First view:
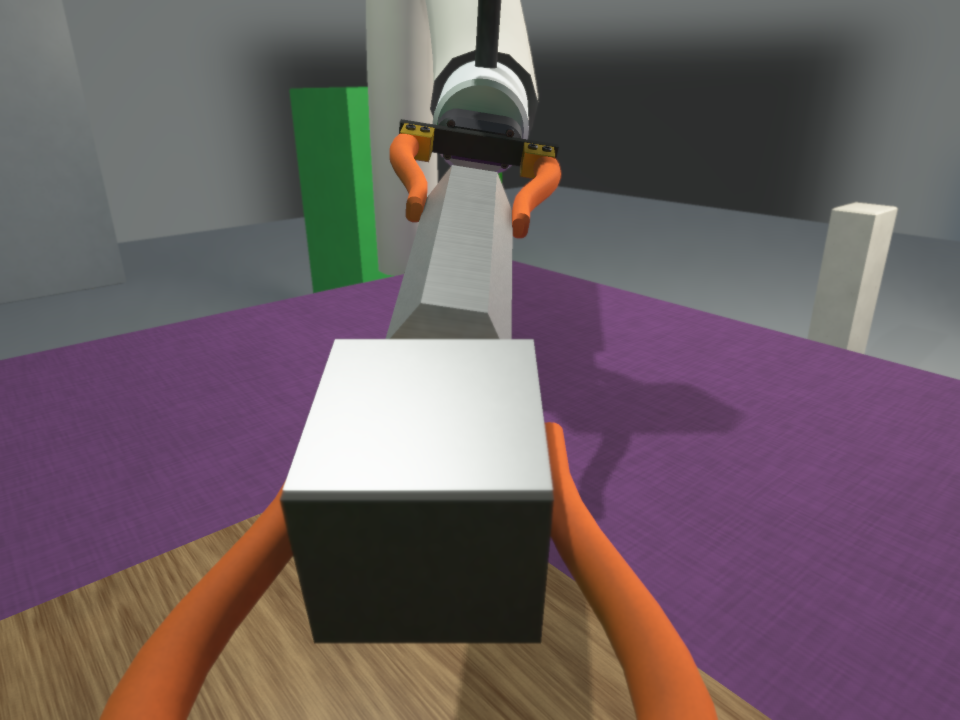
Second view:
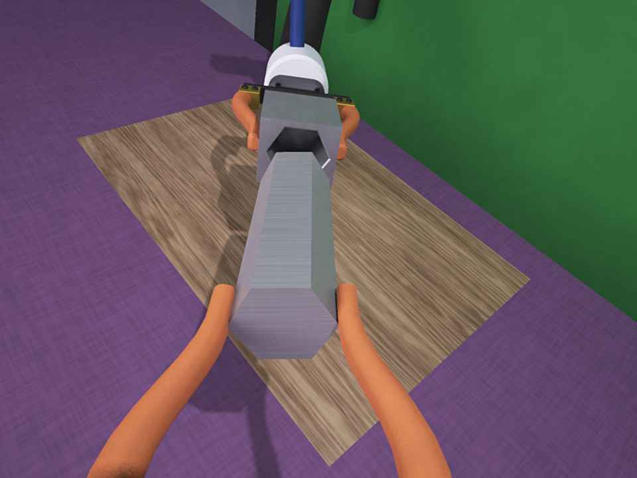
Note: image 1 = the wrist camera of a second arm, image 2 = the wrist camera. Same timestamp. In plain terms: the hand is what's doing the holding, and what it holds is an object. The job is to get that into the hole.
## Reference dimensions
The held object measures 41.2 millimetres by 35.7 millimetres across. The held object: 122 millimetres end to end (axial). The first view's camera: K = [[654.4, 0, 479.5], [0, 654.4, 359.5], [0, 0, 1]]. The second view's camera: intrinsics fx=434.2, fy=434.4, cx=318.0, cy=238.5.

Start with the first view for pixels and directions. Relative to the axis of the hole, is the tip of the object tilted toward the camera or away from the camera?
Away
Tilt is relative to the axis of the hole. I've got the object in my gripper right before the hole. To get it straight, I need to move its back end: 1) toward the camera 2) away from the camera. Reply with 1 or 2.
2
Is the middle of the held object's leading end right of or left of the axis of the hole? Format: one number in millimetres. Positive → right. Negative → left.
1.7
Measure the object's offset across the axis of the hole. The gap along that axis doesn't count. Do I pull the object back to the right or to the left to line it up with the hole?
left
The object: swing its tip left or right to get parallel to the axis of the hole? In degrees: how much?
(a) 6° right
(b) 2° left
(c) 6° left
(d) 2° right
d
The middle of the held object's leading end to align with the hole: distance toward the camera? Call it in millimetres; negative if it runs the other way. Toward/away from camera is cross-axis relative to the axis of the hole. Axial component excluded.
1.9
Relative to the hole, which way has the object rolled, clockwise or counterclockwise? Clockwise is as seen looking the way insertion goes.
Counterclockwise
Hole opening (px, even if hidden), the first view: x=437, y=408
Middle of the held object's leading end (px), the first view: x=447, y=354
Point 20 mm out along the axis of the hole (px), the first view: x=440, y=368
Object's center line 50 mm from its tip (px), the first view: x=458, y=279
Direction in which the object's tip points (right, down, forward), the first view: [-0.04, 0.59, -0.81]
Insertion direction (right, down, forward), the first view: [0.00, 0.56, -0.83]
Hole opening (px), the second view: x=297, y=155
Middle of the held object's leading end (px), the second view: x=295, y=180
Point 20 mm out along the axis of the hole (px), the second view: x=298, y=169
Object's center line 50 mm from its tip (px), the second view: x=291, y=223
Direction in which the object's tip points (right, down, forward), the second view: [-0.01, -0.55, 0.83]
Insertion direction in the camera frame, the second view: [-0.05, -0.58, 0.81]
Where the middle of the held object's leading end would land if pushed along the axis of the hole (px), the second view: x=295, y=158
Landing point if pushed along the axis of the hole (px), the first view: x=443, y=414
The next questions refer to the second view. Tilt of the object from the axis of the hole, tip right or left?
Right
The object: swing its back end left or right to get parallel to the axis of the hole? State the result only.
Right
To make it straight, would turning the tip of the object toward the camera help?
Yes
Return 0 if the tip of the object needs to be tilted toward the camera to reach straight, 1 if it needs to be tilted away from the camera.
0
